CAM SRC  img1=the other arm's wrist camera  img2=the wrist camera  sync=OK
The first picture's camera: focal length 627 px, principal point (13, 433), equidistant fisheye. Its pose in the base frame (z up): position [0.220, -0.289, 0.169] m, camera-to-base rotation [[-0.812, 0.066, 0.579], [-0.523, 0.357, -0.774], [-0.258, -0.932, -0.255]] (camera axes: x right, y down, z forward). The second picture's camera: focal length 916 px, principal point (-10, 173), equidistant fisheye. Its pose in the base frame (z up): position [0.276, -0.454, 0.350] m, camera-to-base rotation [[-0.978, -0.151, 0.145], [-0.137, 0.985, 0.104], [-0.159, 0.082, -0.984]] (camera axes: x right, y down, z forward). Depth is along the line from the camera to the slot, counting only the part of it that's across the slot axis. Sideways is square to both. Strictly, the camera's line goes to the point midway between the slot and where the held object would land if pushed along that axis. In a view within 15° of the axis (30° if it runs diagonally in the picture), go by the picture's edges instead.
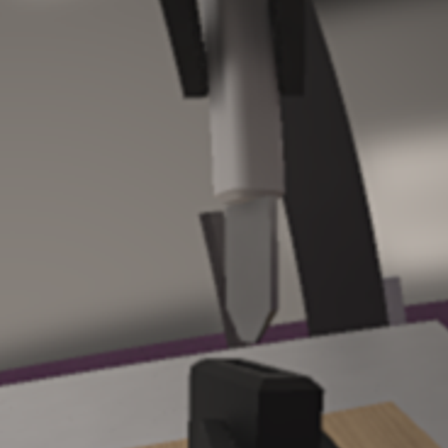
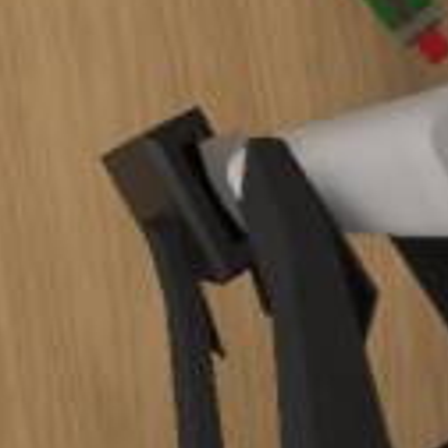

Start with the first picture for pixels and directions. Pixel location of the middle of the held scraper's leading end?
(249, 341)

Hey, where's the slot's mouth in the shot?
(253, 366)

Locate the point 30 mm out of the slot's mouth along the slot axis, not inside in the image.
(253, 240)

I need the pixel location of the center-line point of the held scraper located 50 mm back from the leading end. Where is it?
(245, 135)

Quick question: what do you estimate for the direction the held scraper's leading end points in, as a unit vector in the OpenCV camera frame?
[0.03, 0.97, 0.22]

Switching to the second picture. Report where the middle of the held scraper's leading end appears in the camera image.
(218, 190)

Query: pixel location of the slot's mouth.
(216, 191)

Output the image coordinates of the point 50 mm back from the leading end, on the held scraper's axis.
(297, 181)

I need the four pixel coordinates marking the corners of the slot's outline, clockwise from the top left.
(179, 147), (196, 137), (251, 236), (234, 246)

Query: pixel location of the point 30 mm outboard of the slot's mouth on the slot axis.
(256, 186)

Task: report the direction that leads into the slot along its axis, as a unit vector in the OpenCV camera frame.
[-0.04, 0.05, 1.00]

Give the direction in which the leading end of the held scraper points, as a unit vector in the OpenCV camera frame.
[-0.04, 0.05, 1.00]

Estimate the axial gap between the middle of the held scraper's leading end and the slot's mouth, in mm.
6 mm

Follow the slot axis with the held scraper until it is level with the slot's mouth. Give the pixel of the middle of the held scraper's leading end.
(212, 191)

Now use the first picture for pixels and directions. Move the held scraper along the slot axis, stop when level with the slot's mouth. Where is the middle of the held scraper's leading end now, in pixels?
(249, 366)

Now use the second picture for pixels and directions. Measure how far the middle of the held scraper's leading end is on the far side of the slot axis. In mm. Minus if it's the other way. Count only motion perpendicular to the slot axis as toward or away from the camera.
-1

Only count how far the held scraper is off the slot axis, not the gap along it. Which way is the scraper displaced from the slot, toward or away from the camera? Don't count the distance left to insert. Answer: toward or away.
toward

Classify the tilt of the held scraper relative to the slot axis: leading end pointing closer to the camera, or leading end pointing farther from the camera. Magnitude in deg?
0°

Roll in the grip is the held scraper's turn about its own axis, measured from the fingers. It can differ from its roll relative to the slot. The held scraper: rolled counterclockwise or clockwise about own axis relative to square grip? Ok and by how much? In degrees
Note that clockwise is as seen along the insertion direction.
counterclockwise, 27°
